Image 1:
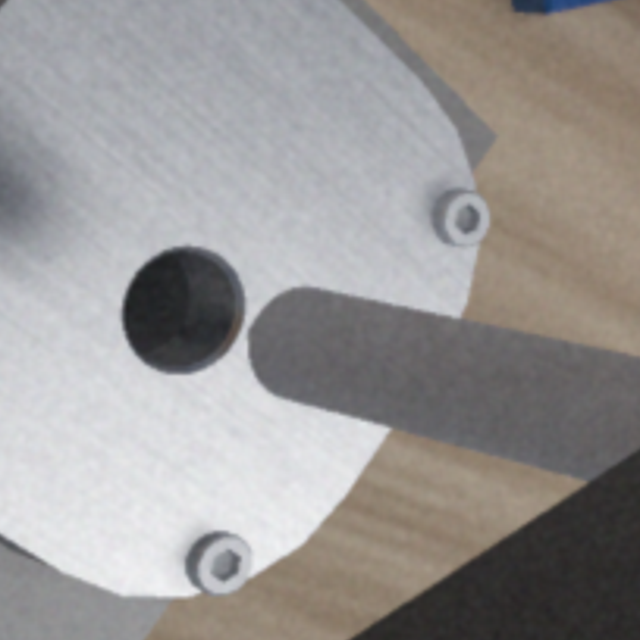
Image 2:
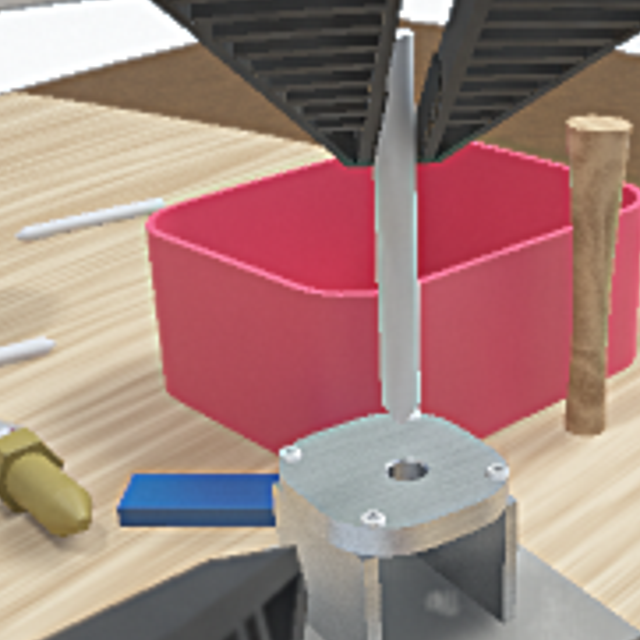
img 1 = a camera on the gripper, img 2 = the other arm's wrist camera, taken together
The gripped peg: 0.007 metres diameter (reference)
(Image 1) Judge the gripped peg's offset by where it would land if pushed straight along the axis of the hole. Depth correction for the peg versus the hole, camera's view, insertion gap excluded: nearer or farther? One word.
farther
